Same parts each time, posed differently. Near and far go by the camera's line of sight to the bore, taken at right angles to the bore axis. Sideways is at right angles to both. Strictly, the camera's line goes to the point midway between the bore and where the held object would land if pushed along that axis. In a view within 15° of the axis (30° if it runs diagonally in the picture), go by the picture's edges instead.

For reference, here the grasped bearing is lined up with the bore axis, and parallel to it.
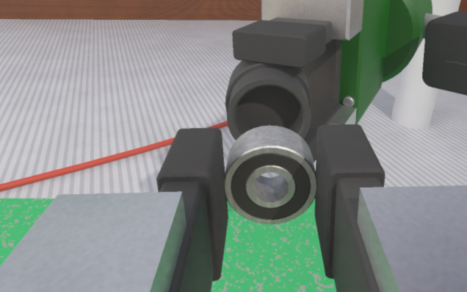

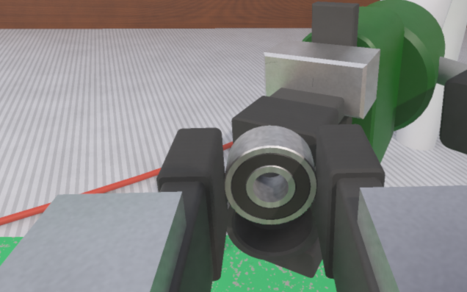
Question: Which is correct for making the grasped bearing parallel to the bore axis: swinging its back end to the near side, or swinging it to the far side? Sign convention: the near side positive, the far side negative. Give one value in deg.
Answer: 0

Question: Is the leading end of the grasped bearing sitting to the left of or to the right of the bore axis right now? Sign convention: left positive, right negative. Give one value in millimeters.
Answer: 0

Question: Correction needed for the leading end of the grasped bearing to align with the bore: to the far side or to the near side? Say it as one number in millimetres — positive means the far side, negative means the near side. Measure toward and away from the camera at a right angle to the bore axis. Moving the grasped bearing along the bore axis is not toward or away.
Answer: 18

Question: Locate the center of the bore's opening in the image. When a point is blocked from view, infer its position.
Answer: [273, 223]

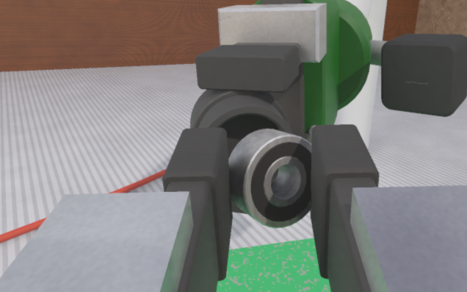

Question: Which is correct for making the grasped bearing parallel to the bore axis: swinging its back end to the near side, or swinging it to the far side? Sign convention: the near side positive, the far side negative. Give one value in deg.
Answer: -4

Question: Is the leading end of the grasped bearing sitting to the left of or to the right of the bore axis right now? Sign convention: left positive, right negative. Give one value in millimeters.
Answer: -2

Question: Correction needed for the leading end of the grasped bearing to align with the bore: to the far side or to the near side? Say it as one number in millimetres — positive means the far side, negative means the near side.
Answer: -2

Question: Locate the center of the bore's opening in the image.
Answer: [248, 153]

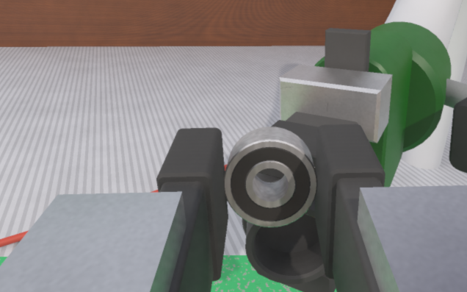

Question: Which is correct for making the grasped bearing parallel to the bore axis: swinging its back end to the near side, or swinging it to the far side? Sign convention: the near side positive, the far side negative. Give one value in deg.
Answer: -7

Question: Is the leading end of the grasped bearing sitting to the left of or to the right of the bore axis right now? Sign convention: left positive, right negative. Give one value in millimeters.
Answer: 4

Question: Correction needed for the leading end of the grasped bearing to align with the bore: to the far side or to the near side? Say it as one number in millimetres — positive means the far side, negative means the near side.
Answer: 25

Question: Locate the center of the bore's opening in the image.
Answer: [292, 247]

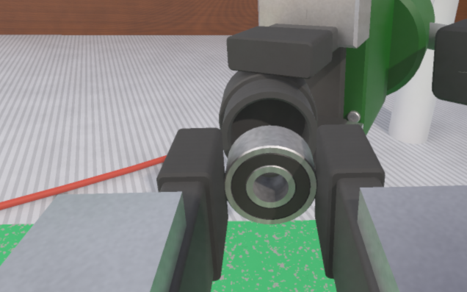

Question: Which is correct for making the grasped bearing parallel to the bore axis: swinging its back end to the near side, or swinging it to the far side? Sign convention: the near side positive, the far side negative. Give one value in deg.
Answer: 2

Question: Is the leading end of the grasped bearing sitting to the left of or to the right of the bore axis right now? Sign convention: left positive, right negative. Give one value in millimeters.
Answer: 0

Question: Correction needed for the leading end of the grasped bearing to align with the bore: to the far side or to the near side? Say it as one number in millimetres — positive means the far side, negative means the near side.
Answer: -3

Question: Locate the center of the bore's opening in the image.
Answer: [269, 137]

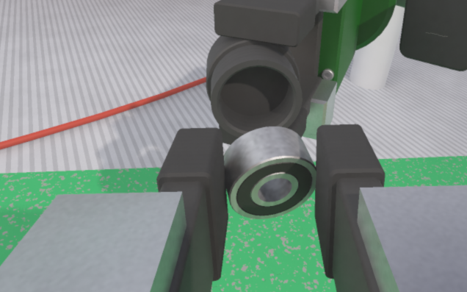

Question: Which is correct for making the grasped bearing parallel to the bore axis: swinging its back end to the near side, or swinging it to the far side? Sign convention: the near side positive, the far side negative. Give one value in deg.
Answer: 10

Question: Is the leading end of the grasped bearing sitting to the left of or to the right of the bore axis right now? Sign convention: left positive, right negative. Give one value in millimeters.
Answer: 1

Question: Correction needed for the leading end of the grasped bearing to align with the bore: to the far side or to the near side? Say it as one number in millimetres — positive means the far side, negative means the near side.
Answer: -5

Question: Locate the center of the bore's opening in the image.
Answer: [257, 102]

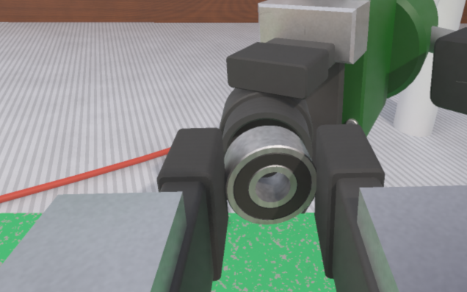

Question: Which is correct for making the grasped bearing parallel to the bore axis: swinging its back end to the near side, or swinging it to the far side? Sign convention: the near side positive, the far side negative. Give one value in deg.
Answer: 0

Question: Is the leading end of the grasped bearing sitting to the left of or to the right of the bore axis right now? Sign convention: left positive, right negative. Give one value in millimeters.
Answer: 0

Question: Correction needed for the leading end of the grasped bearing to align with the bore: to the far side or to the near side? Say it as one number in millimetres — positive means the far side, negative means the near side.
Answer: 4

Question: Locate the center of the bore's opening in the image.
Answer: [266, 154]

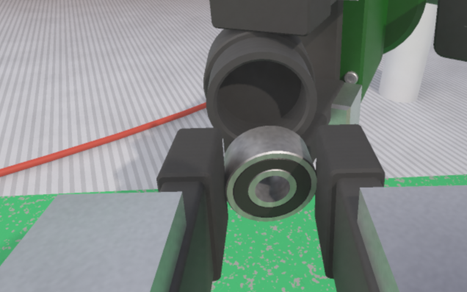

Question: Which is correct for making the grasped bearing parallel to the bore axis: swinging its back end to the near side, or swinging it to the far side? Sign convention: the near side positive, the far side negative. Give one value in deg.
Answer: 5

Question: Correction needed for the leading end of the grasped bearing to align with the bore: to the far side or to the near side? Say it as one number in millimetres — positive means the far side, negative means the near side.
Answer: -14

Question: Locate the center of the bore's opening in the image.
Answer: [262, 104]
